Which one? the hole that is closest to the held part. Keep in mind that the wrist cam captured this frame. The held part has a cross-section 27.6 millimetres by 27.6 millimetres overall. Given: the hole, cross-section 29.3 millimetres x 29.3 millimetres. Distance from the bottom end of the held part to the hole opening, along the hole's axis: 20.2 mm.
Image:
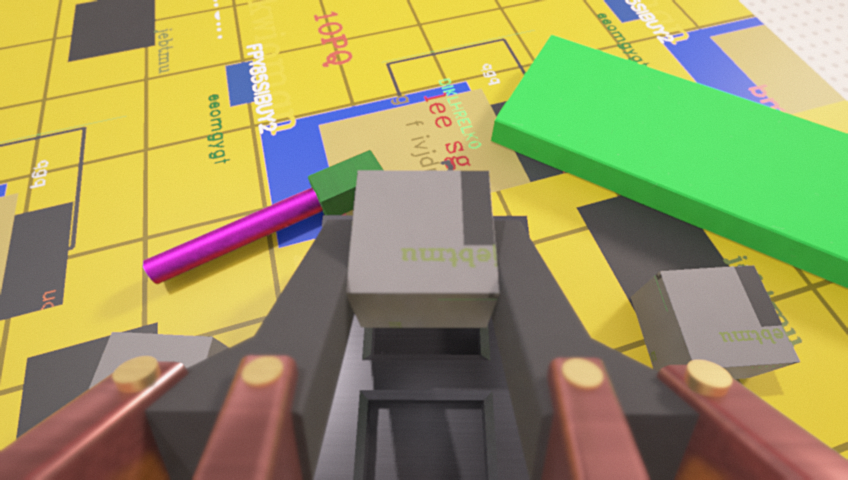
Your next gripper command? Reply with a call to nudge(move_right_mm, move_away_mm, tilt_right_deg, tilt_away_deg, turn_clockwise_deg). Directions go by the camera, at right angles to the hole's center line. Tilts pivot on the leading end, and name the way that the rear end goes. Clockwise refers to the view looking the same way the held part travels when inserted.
nudge(0.5, 0.4, 0, 0, 0)
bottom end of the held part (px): (423, 270)
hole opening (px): (426, 299)
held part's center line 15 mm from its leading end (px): (423, 240)
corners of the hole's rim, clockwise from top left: (376, 252), (476, 252), (482, 352), (369, 352)
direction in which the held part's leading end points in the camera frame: [0.01, 0.48, 0.88]
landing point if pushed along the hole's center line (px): (424, 301)
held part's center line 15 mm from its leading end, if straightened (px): (423, 240)
